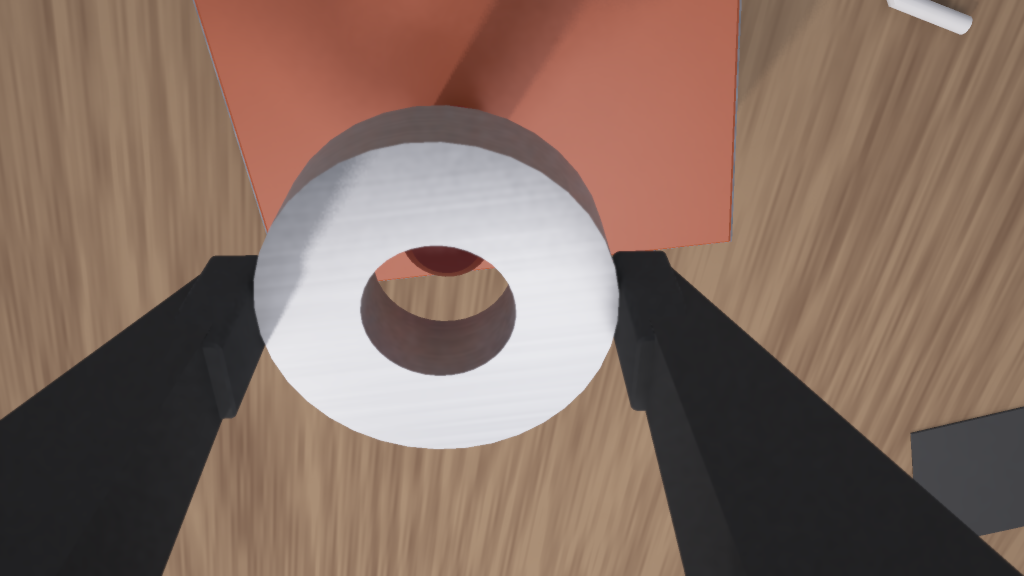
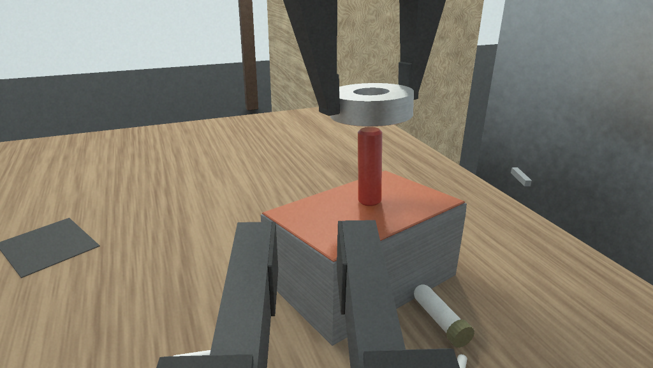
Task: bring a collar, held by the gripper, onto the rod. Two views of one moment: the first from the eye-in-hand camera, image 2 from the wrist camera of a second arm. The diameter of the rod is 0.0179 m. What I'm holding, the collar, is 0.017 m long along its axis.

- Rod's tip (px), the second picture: (369, 129)
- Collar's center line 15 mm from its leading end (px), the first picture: (439, 307)
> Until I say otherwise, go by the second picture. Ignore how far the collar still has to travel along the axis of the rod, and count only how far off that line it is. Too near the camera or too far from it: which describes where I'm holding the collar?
Too near the camera.
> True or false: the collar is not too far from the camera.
True
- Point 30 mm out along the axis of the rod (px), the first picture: (437, 330)
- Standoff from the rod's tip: 11.0 mm
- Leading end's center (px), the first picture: (443, 262)
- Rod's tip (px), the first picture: (446, 242)
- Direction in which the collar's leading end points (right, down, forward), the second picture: [0.04, 0.92, 0.39]
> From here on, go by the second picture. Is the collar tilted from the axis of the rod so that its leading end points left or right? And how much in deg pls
0 deg
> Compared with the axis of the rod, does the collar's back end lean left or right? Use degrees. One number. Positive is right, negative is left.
0
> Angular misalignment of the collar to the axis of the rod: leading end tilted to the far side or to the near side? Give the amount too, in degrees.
0 deg
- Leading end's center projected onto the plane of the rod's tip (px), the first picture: (446, 234)
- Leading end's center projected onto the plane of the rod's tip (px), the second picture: (371, 130)
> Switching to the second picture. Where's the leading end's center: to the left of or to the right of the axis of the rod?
Right
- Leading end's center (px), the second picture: (371, 115)
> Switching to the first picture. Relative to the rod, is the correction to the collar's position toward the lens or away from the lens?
Away from the lens
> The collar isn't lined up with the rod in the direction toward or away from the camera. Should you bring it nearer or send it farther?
Farther
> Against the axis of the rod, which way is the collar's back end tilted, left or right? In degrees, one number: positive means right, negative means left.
0
